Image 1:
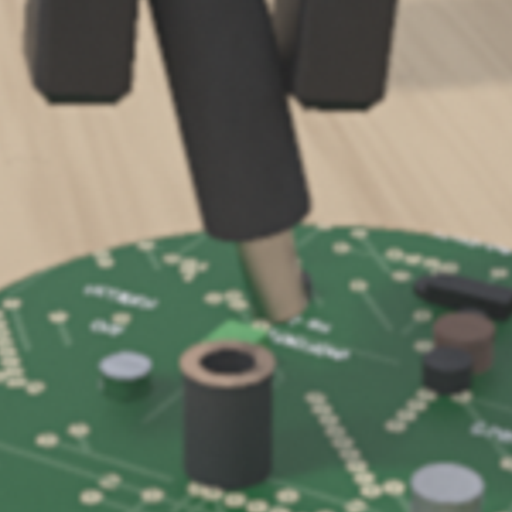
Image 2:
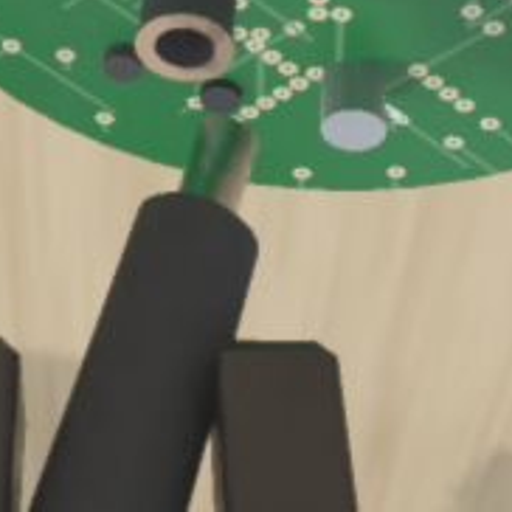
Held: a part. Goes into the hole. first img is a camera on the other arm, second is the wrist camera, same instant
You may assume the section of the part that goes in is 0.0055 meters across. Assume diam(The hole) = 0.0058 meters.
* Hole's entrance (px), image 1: [227, 362]
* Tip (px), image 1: [280, 314]
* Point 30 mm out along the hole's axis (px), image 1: [226, 78]
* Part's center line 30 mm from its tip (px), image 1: [214, 31]
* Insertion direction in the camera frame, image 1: [0.01, 0.93, 0.38]
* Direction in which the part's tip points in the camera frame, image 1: [0.22, 0.89, 0.40]
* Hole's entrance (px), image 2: [184, 48]
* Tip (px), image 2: [230, 130]
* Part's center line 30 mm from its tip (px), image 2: [126, 454]
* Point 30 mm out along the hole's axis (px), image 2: [157, 359]
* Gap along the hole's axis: 6 mm
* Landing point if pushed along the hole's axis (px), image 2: [233, 73]
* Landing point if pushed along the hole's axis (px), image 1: [280, 372]
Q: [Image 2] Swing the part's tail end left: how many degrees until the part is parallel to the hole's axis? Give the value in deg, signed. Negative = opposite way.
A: -12
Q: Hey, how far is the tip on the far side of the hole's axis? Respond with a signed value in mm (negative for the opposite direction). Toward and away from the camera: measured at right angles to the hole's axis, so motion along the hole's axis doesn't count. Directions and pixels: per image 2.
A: 3
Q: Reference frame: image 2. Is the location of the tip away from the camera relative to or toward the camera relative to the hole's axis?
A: Away
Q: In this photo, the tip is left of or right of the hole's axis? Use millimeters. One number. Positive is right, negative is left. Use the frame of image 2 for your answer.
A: 5
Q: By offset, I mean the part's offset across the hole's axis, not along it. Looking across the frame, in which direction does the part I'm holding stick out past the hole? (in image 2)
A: To the right.
